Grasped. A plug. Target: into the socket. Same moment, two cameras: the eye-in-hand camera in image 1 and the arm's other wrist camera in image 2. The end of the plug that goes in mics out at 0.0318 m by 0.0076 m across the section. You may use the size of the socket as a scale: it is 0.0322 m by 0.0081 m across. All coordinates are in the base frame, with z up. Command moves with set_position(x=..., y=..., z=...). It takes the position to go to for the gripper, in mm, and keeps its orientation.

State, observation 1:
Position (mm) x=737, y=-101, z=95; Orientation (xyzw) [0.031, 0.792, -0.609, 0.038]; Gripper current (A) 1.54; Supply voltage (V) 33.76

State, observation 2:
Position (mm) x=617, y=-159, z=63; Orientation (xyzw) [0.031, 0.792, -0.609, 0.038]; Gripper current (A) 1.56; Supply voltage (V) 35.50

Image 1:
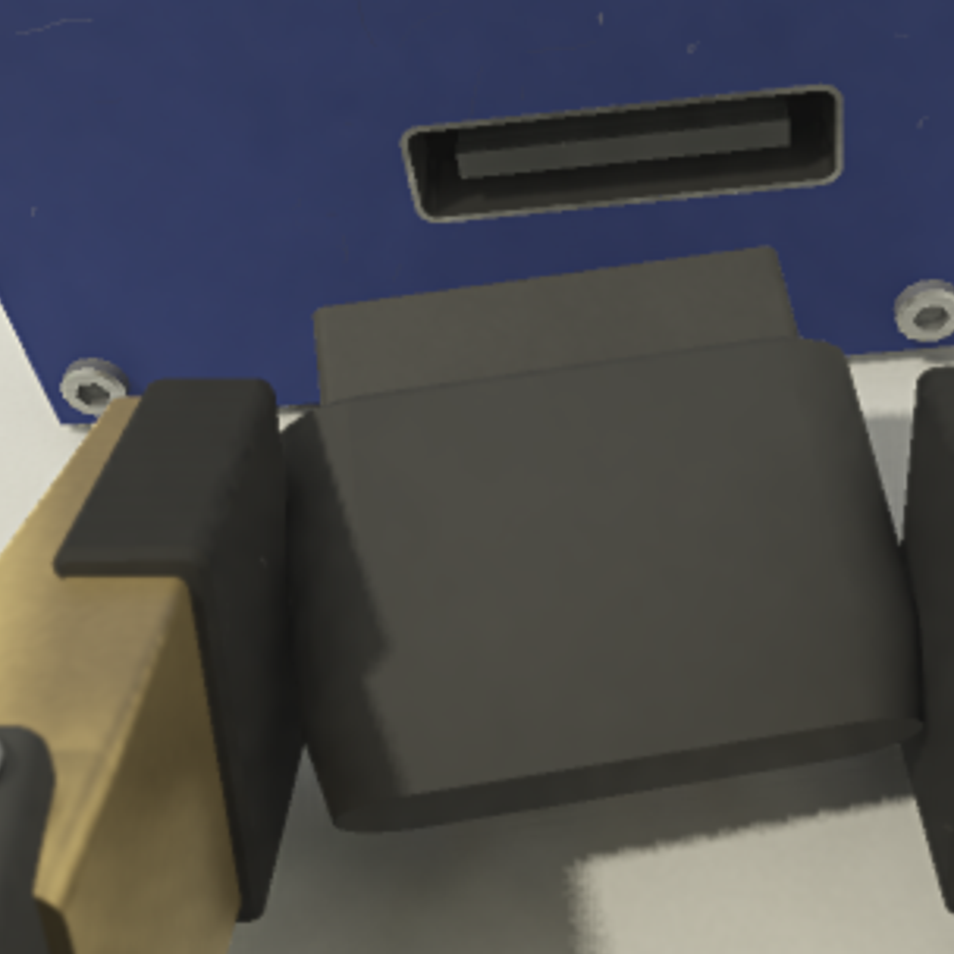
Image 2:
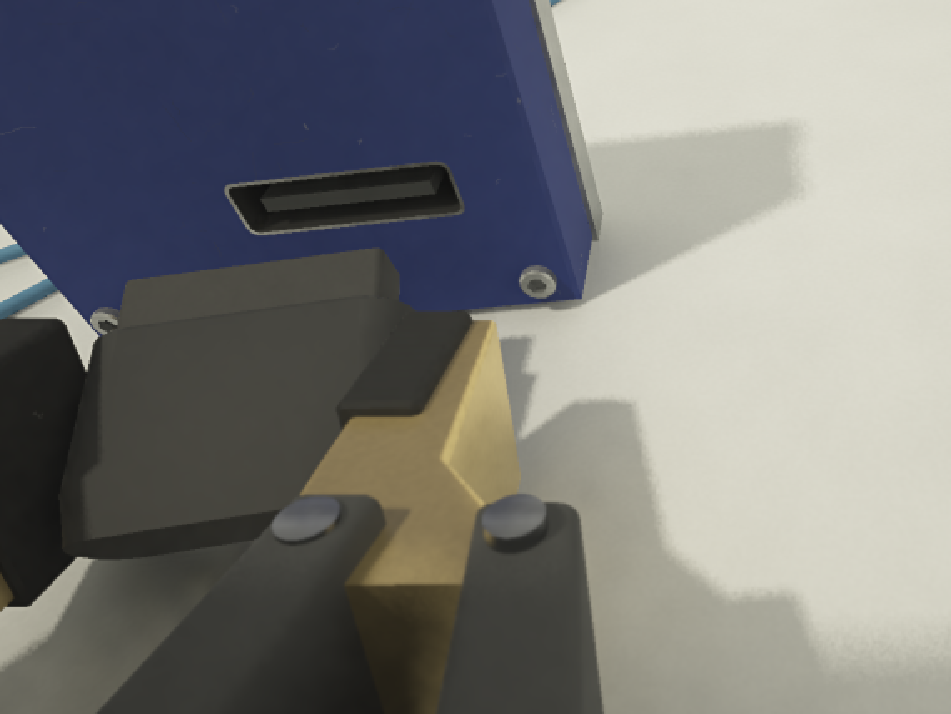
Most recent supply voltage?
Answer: 35.50 V
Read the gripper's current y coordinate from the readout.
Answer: -159
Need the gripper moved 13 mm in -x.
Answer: set_position(x=604, y=-159, z=63)
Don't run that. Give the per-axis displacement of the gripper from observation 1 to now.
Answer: x=-120, y=-58, z=-32
